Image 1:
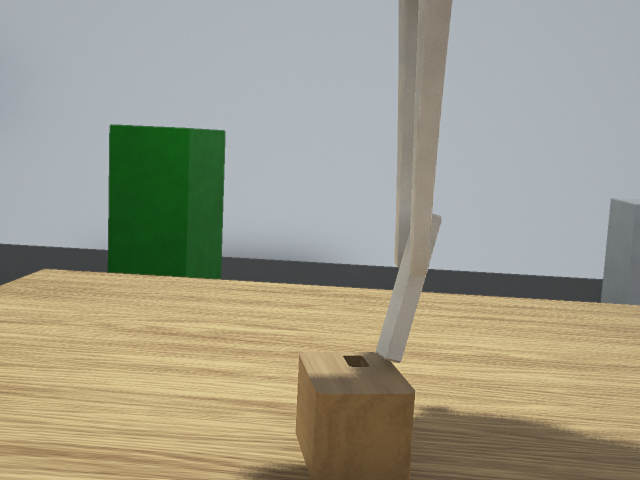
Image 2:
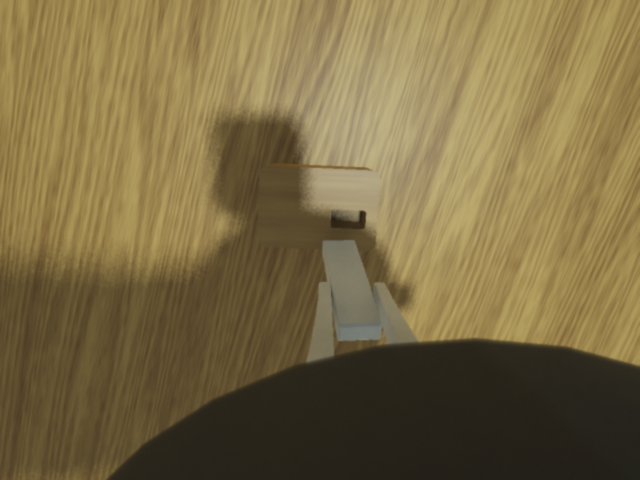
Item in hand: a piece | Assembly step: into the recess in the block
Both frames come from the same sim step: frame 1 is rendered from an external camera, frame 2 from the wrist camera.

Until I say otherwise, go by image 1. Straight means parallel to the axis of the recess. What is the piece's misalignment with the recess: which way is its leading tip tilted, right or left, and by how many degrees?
Left, 13 degrees

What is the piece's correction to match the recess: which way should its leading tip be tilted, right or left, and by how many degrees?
Right, 13 degrees

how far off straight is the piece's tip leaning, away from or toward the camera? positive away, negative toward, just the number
-9°

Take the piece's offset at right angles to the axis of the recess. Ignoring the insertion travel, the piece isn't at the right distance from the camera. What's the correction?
Move it farther from the camera.

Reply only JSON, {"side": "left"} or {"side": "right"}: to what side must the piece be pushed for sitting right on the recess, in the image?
{"side": "left"}
